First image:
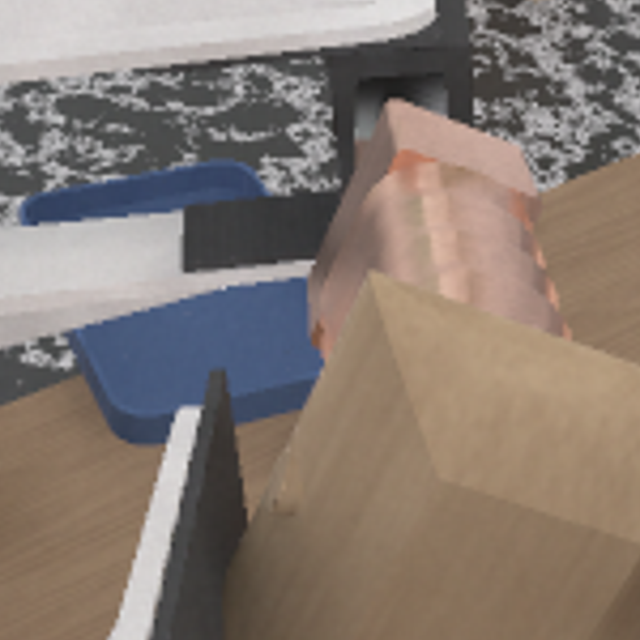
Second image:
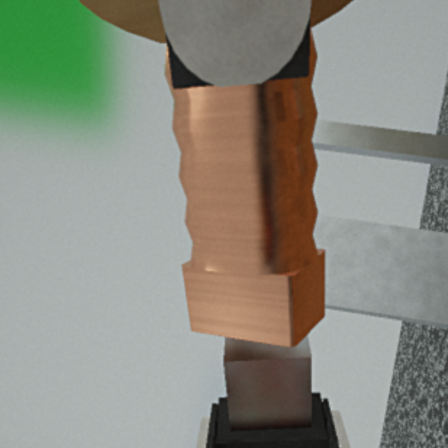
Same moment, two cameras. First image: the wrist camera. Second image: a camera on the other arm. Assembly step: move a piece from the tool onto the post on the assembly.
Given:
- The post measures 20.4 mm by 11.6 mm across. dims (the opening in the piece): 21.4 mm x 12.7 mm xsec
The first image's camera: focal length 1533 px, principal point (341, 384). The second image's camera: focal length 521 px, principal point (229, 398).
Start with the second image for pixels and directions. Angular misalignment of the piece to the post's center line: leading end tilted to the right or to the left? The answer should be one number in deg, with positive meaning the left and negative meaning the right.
-0.6
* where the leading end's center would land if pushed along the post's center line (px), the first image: (412, 197)
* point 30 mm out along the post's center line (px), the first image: (409, 328)
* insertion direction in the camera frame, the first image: [0.03, -0.53, 0.85]
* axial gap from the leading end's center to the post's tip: 5.8 mm
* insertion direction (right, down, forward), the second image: [0.09, 0.80, 0.59]
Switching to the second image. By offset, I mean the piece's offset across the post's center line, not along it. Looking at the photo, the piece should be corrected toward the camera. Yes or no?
Yes
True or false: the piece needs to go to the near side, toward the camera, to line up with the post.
True
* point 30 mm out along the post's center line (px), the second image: (260, 220)
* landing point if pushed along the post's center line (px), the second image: (259, 345)
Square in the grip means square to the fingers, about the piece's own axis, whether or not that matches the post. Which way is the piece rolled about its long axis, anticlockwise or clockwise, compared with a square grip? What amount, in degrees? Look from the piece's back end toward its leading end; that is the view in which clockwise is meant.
27.7° clockwise
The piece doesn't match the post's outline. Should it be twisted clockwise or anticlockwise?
anticlockwise
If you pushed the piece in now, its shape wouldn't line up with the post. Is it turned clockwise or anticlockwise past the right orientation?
It's turned clockwise past it.
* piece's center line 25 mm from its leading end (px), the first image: (432, 314)
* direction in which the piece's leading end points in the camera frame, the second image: [0.09, 0.85, 0.52]
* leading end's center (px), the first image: (412, 217)
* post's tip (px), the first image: (406, 210)
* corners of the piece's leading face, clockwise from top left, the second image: (188, 331), (227, 303), (326, 315), (295, 349)
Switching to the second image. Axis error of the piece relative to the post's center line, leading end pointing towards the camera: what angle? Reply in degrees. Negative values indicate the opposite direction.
4.3
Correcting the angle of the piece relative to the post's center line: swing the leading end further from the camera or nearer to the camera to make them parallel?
further
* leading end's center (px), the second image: (257, 323)
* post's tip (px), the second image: (266, 346)
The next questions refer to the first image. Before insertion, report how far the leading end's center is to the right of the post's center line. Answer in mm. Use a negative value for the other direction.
0.7
